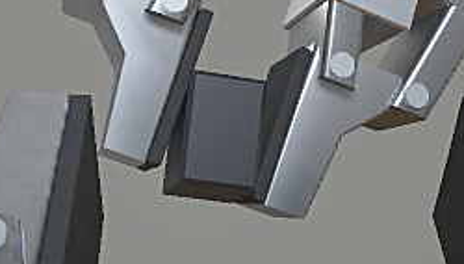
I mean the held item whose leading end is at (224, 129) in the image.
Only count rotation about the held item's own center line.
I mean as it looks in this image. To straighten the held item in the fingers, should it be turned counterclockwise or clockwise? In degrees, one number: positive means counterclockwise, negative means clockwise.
-12
